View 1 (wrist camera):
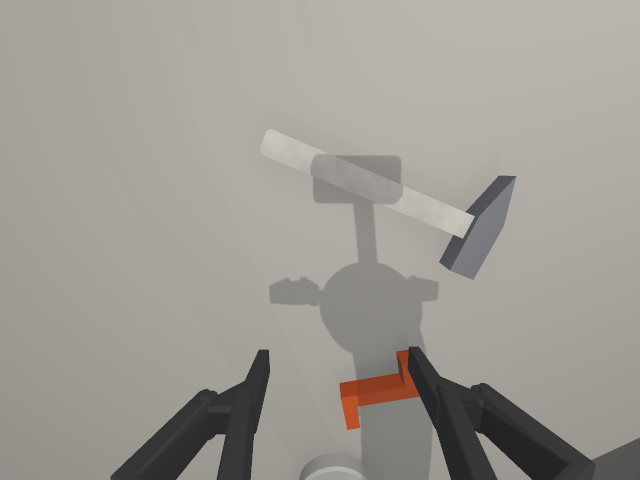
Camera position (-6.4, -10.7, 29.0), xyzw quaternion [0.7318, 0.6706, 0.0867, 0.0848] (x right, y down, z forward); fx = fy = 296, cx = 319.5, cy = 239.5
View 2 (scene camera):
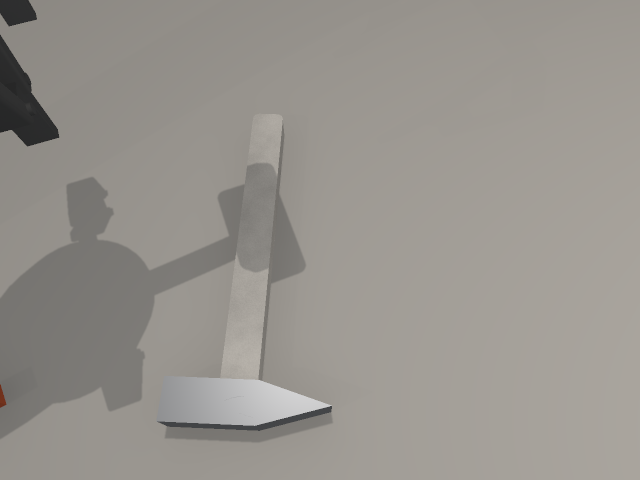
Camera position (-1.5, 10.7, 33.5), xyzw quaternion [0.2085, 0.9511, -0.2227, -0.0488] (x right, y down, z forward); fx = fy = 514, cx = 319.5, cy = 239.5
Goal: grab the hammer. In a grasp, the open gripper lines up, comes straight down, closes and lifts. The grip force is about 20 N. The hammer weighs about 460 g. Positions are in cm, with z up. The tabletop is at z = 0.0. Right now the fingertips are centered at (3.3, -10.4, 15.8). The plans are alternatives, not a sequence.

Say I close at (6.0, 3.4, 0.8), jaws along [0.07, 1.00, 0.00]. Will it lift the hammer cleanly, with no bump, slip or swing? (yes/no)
no

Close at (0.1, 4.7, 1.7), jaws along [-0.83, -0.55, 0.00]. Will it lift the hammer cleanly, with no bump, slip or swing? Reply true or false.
true

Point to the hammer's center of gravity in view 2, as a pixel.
(235, 381)

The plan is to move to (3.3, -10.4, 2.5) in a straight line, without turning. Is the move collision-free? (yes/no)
yes

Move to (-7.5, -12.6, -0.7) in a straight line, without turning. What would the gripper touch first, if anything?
The hammer
